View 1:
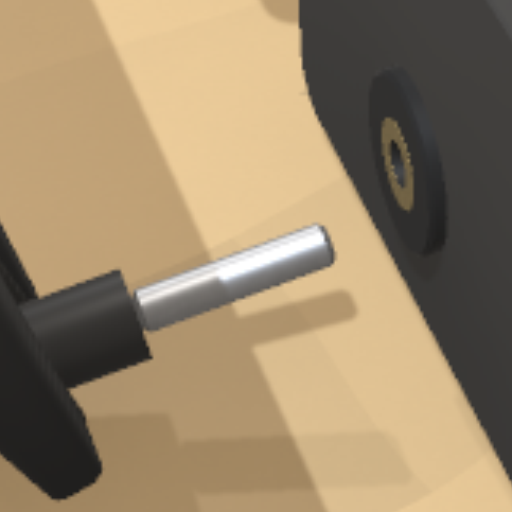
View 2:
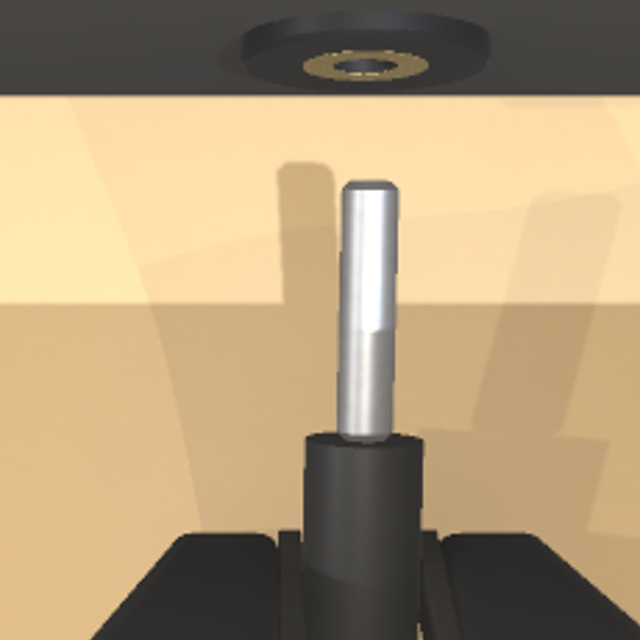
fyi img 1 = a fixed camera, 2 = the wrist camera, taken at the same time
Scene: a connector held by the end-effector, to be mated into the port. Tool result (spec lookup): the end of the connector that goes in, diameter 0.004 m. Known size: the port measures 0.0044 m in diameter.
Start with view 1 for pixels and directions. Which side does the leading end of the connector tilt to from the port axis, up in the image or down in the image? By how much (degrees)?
up, 7°
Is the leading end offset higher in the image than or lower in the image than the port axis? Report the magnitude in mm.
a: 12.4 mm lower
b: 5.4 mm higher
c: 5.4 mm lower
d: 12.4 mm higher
c
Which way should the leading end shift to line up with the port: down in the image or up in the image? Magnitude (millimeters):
up, 5.4 mm
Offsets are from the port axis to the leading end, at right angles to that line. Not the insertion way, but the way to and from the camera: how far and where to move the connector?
3.8 mm closer to the camera
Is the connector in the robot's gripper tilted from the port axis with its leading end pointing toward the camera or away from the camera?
toward
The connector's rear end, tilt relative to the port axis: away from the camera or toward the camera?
away
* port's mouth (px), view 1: (398, 164)
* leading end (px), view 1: (330, 242)
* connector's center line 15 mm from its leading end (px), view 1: (168, 301)
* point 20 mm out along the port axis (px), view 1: (175, 213)
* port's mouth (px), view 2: (365, 65)
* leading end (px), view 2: (370, 180)
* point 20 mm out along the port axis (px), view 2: (367, 367)
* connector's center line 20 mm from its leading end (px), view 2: (363, 467)
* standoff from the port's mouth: 6.5 mm
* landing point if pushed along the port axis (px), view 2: (370, 87)
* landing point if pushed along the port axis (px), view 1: (401, 226)
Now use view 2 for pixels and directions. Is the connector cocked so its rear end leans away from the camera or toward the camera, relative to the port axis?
away
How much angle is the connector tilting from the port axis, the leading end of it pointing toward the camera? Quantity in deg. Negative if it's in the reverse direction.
11
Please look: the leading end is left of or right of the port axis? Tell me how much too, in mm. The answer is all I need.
right, 0.3 mm
